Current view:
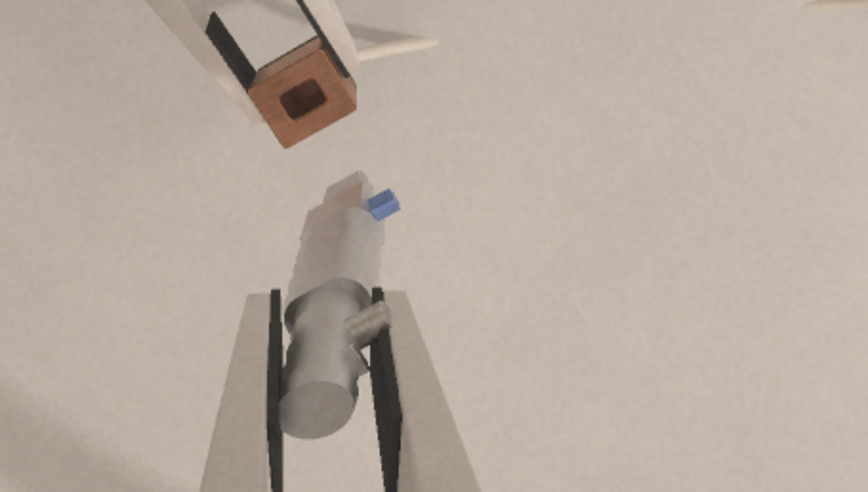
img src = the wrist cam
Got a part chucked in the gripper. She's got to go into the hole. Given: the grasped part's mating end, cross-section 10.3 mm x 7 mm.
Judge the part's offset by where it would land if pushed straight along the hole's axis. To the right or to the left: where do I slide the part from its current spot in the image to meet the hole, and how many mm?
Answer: To the left, 13.9 mm
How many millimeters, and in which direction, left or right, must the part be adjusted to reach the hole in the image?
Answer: 13.9 mm, left
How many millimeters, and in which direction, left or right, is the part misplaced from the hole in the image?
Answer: 13.9 mm, right
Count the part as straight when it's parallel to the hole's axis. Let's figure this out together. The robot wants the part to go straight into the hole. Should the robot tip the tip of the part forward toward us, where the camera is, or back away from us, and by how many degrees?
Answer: Forward toward us, 4 degrees.
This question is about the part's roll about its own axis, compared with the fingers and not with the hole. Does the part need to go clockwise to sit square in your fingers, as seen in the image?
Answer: Yes
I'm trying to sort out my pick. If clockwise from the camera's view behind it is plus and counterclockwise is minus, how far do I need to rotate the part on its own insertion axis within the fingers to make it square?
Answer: 31°
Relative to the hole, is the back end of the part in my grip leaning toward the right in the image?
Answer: No
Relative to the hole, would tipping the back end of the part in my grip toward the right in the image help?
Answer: Yes
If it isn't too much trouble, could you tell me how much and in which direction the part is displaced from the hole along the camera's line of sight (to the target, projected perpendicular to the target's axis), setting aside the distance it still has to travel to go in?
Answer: 14.5 mm away from the camera
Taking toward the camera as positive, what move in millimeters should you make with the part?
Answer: 14.5 mm
